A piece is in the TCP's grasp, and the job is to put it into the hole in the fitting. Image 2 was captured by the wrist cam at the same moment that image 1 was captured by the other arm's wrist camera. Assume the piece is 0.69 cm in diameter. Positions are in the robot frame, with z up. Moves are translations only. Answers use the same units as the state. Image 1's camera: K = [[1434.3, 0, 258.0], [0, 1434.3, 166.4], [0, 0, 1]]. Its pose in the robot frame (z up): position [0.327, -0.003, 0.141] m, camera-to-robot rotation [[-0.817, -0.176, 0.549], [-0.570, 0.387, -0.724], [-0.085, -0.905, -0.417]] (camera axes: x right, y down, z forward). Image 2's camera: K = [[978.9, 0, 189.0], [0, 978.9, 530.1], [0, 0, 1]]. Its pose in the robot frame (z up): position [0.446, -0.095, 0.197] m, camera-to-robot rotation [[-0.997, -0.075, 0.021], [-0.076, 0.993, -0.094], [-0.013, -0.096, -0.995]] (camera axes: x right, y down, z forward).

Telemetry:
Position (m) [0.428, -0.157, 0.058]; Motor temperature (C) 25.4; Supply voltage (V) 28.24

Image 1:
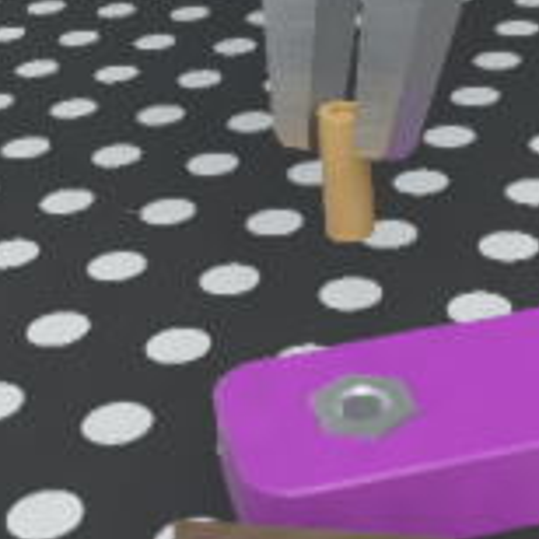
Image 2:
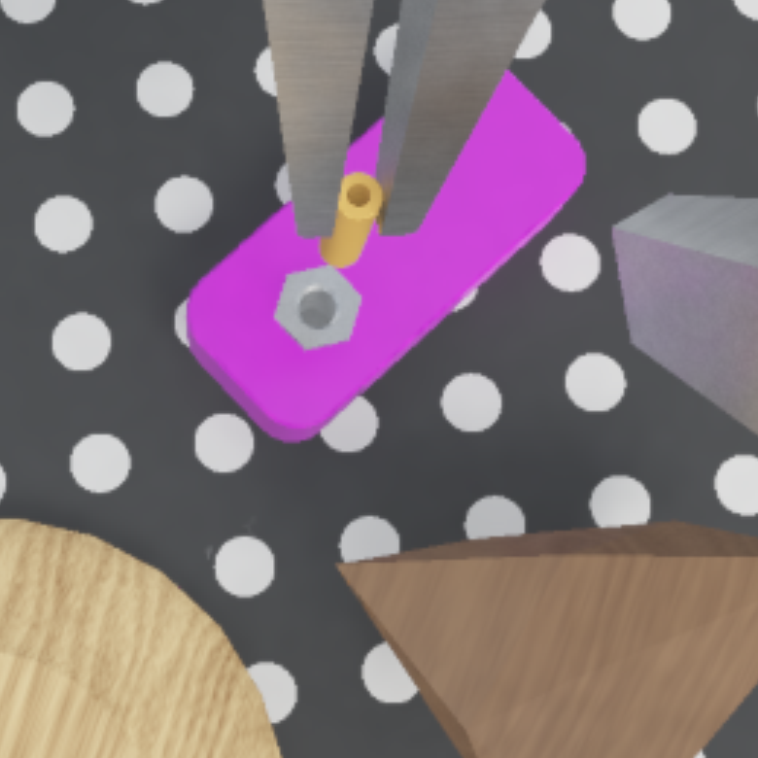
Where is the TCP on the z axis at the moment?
0.058
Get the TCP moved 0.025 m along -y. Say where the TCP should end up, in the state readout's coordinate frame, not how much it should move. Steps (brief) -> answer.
Now at [0.428, -0.157, 0.058]
Move by [0.000, -0.025, 0.000]
x: 0.428 + 0.000 = 0.428
y: -0.157 - 0.025 = -0.182
z: 0.058 + 0.000 = 0.058
So: [0.428, -0.182, 0.058]
